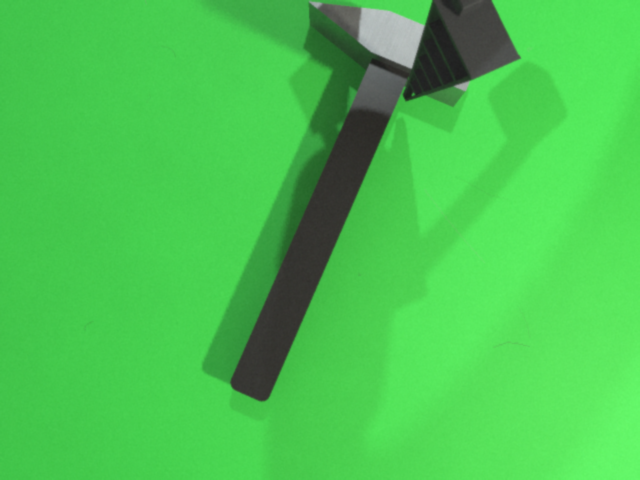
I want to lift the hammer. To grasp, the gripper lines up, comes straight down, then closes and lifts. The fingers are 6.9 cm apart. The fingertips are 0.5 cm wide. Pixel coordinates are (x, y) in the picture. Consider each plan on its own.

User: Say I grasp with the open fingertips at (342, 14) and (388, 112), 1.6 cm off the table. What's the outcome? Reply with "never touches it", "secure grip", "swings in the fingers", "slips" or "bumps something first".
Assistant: bumps something first

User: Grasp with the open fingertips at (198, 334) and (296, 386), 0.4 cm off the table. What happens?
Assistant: It swings in the fingers, since they grip too far from its center of mass.
